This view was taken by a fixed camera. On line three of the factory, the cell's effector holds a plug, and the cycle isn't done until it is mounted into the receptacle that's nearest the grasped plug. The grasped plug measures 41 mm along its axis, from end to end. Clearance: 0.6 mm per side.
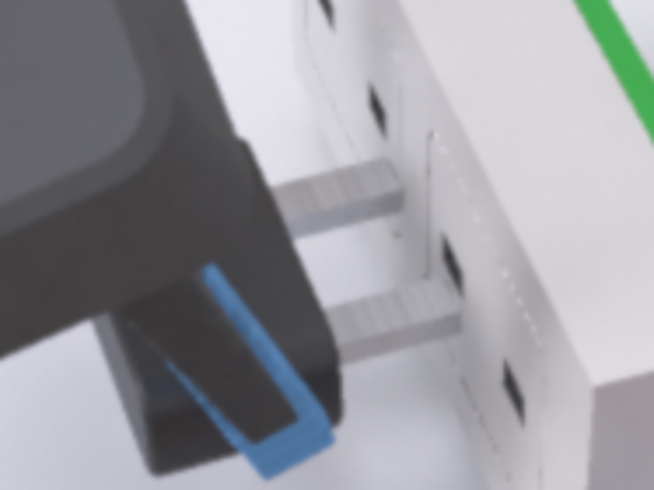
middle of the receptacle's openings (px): (482, 327)
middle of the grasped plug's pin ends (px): (425, 242)
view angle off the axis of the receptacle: 76°
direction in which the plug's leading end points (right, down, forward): [0.93, -0.25, 0.28]
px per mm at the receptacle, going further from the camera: 2.0
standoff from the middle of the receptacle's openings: 2.2 mm
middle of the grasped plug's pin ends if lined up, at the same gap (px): (465, 332)
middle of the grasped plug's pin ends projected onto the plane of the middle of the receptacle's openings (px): (442, 238)

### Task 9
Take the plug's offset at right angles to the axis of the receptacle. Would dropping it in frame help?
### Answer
Yes

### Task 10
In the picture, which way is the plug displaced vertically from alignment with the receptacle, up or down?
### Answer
Up

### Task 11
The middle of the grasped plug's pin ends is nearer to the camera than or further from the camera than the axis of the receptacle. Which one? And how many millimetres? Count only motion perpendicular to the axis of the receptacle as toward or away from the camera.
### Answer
further, 9.0 mm

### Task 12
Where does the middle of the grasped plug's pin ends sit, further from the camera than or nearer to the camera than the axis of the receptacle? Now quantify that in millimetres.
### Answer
further, 9.0 mm
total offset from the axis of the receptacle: 14.9 mm
